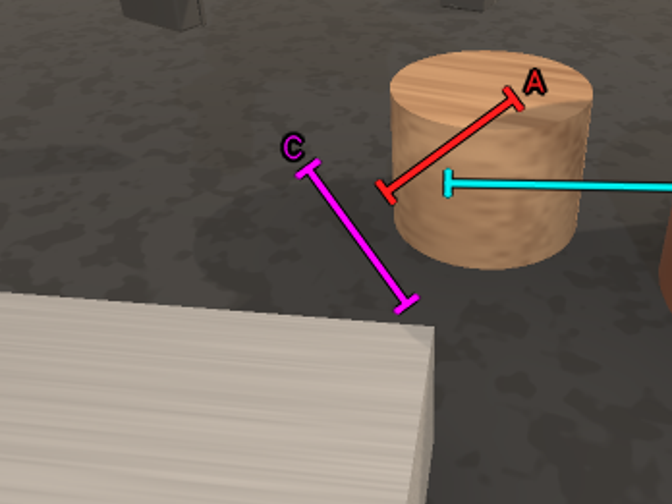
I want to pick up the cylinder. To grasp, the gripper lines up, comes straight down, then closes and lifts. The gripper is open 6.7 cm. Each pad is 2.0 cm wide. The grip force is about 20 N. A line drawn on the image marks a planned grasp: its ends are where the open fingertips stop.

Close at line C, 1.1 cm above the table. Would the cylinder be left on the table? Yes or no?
Yes
